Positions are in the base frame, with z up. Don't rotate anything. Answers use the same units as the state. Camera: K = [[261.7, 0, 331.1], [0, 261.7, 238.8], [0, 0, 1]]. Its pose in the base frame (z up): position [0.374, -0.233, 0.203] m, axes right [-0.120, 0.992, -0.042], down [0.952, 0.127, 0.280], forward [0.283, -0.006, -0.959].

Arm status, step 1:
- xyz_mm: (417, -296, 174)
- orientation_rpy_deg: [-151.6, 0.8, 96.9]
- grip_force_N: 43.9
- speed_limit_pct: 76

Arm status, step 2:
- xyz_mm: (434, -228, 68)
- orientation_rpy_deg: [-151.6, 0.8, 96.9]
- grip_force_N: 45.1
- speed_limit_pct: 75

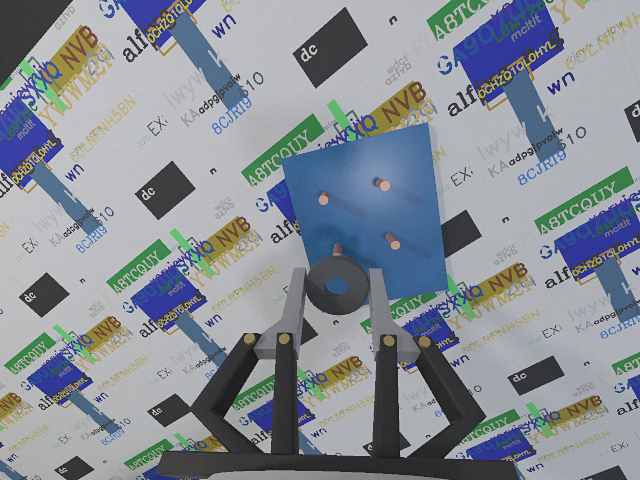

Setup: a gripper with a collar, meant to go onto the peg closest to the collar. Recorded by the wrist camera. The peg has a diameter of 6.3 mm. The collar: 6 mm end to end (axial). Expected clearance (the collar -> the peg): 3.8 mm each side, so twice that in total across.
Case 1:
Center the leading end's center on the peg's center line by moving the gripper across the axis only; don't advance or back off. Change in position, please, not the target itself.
(0, -1, 0)
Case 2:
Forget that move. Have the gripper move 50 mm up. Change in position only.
(0, 0, 50)
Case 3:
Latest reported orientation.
[-151.6, 0.8, 96.9]
